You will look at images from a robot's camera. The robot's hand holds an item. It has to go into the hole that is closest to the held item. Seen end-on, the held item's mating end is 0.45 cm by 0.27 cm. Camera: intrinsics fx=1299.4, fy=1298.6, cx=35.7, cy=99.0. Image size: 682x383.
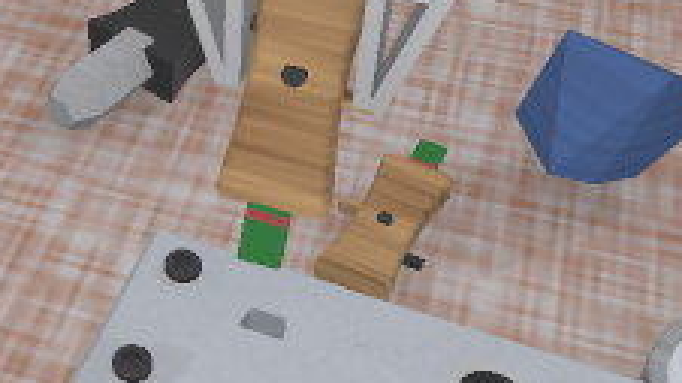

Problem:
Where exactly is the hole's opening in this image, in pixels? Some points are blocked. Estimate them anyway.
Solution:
[264, 322]
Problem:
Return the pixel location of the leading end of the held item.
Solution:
[260, 259]
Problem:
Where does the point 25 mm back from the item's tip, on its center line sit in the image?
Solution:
[306, 35]
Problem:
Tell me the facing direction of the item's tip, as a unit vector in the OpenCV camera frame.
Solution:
[-0.11, 0.91, 0.39]
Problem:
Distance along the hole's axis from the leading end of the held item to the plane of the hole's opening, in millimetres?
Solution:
9.5 mm
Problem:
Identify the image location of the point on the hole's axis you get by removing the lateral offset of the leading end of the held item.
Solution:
[271, 263]
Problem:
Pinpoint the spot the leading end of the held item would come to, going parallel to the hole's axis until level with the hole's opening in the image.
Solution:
[253, 318]
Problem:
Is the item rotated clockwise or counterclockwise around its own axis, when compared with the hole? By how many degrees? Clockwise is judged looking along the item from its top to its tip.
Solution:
Counterclockwise, 3°
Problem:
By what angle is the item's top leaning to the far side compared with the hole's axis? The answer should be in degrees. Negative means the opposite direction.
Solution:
19
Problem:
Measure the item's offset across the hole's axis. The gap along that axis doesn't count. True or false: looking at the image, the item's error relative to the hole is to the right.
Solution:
False
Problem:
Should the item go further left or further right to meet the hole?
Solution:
right
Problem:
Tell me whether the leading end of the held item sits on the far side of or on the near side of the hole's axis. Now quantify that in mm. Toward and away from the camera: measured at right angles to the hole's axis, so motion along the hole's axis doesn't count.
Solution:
Far side, 0.3 mm
